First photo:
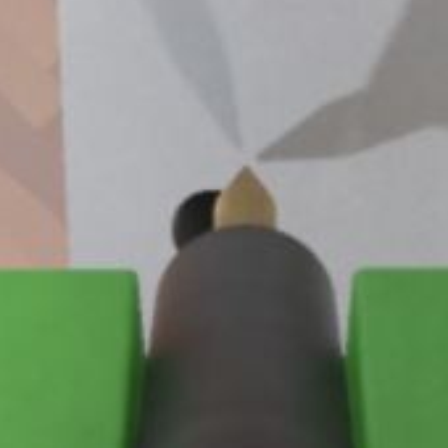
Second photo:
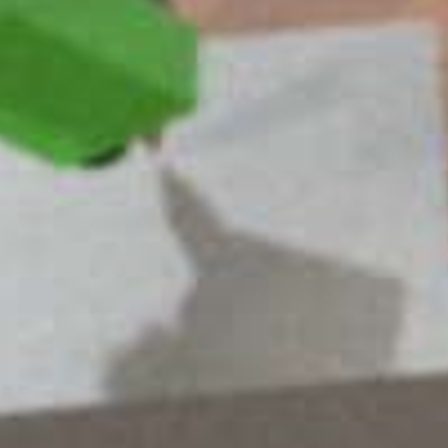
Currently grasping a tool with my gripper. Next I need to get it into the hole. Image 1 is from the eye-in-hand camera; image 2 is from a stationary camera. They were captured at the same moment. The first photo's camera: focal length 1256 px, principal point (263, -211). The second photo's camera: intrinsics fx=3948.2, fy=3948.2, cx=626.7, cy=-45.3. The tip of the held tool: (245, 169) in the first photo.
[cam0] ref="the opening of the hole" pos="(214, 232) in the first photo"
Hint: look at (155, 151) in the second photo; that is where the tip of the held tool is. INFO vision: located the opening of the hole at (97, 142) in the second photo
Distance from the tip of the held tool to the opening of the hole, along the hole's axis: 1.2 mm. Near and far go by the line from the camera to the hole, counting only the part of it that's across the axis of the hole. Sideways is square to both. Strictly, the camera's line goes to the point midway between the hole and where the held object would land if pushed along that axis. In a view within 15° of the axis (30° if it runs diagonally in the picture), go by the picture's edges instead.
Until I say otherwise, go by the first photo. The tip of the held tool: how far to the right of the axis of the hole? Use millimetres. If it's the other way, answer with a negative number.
+0.3
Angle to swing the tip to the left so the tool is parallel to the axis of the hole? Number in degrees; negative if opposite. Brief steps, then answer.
Tip at (245, 169)
20 mm back along its center line: (245, 319)
If it were straight, that would be at (190, 303)
The difference has a component of 57.2 px to the right
At about 16.75 px/mm, that's 57.2 / 16.75 = 3.4 mm
Its back end leans asin(3.4 / 20) = 10° that way, so its tip points to the left
Answer: -10
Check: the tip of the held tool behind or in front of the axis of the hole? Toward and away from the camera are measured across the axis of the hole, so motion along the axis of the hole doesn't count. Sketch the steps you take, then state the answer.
The first photo: tip at (245, 169), hole at (214, 232)
The second photo: tip at (155, 151), hole at (97, 142)
Let g be the gap along the axis, d the offset away from the first photo's camera, and s the offset to the right in the first photo
s ≈ 0.3 mm
In the first photo it looks -5.1 mm out along the axis: 0.47 g + 0.88 d = -5.1
In the second photo it looks 5.2 mm across the axis (right is positive): -0.85 d - 0.53 s = 5.2
Solving: g = 1.0 mm, d = -6.3 mm
Answer: In front
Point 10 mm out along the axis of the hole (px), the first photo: (187, 297)
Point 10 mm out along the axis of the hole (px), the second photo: (82, 73)
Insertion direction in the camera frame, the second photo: [0.03, 0.68, 0.73]
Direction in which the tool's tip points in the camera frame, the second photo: [0.07, 0.54, 0.84]
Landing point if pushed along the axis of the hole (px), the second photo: (157, 159)
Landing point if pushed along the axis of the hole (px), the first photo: (248, 163)
